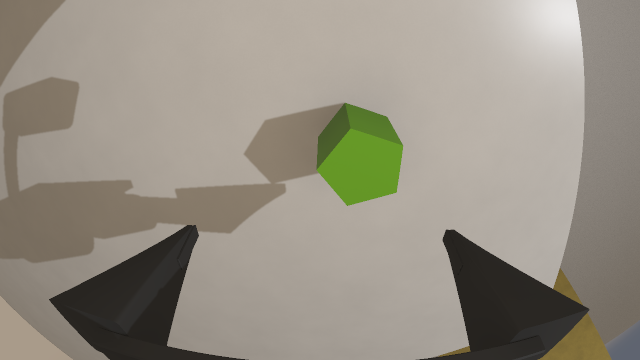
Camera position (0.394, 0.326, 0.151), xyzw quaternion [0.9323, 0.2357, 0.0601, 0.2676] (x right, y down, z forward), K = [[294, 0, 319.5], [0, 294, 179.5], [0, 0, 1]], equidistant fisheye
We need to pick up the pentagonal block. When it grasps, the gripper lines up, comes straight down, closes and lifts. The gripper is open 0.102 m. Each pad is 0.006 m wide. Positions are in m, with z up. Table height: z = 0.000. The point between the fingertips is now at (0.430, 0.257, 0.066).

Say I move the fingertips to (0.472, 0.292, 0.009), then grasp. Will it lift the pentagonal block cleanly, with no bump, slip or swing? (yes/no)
no

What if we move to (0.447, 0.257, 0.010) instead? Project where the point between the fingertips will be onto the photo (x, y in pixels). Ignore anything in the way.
(347, 177)

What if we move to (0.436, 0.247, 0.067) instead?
(321, 257)

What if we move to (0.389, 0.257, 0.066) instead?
(220, 193)

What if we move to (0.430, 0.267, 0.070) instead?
(333, 224)

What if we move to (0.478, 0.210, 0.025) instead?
(352, 263)

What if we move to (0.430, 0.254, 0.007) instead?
(319, 166)
